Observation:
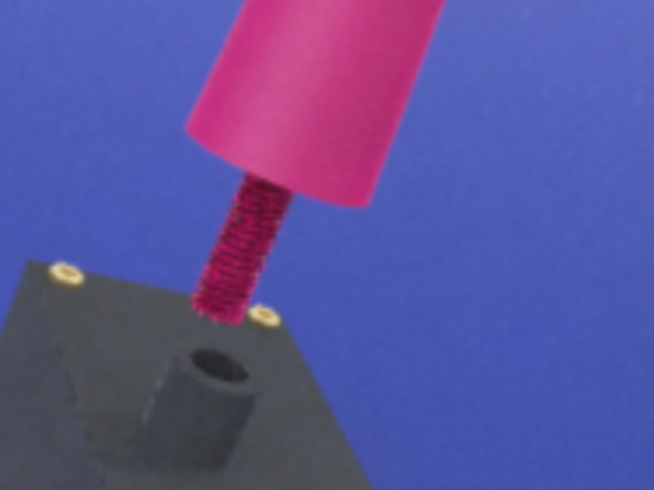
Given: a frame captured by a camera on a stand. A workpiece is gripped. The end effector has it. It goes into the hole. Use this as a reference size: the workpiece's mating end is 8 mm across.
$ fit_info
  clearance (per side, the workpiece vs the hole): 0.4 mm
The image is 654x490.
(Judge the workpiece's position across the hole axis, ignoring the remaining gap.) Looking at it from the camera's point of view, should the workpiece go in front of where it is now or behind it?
behind
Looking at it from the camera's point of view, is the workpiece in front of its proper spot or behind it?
front
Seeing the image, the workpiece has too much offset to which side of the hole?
The left
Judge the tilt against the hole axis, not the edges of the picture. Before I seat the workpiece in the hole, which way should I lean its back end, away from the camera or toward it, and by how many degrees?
Toward the camera, by 9.4 degrees.
